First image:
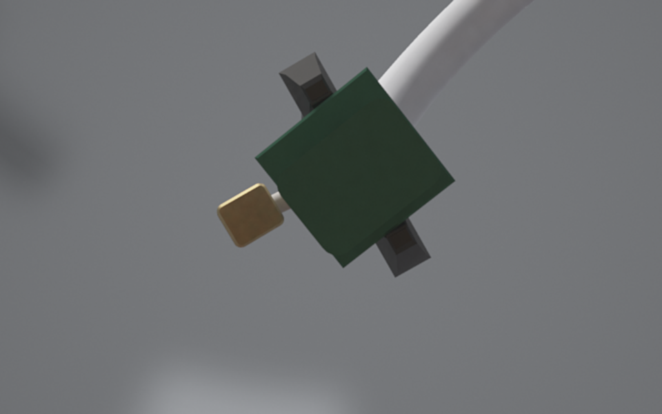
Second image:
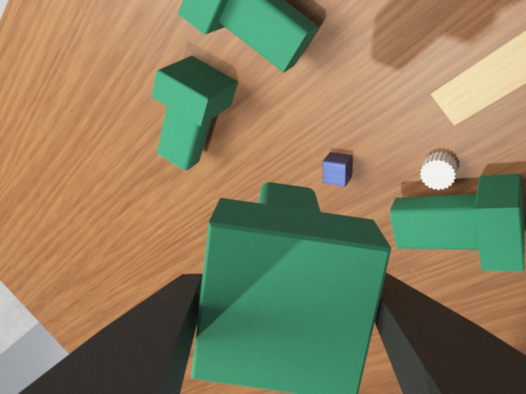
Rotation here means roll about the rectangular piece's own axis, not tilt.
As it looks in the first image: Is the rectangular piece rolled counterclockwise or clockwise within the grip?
counterclockwise
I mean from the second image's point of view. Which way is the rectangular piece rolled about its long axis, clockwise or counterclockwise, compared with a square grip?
clockwise
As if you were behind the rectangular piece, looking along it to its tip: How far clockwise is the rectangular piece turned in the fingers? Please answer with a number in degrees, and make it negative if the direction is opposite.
9
